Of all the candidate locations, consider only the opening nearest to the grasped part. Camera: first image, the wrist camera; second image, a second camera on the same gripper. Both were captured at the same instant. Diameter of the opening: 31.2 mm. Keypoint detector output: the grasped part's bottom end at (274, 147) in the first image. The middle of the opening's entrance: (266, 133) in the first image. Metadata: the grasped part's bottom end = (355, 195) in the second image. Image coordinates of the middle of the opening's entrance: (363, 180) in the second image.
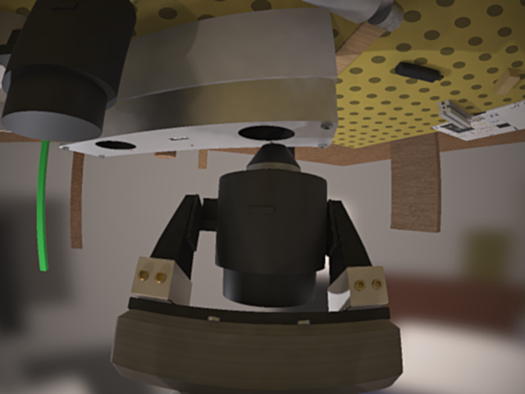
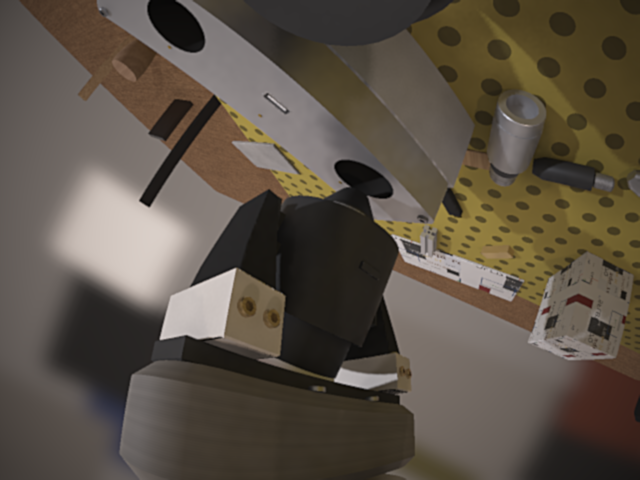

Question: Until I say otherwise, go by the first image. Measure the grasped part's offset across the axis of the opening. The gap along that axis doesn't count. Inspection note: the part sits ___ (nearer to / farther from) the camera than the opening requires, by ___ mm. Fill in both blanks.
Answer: Farther from, 4.8 mm
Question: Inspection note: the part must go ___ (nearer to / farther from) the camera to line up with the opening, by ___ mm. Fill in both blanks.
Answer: Nearer to, 4.8 mm
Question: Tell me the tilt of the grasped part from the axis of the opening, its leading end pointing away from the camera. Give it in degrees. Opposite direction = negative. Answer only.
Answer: 6.5
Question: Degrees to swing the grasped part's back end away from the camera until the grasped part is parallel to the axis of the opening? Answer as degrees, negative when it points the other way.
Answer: 6.5
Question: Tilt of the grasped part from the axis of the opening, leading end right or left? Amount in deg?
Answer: 0.8° right
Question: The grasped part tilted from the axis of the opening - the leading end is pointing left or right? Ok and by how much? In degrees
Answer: 0.8° right
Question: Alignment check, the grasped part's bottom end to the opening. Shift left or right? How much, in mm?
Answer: 4.4 mm left
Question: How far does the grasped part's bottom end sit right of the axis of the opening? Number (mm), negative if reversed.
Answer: 4.4
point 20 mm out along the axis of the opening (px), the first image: (265, 170)
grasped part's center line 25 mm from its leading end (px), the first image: (272, 191)
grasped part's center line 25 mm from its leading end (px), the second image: (335, 240)
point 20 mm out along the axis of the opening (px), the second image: (344, 215)
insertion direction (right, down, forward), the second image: [0.47, -0.86, 0.19]
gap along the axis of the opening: 6.4 mm
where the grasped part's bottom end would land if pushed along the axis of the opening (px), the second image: (360, 185)
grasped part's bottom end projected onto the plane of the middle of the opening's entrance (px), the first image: (274, 136)
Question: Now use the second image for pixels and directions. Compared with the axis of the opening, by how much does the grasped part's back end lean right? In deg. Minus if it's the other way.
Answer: 3.7
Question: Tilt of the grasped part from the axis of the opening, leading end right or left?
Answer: left
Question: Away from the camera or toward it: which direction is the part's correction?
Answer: Toward the camera.
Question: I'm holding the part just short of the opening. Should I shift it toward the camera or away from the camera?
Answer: I should shift it toward the camera.
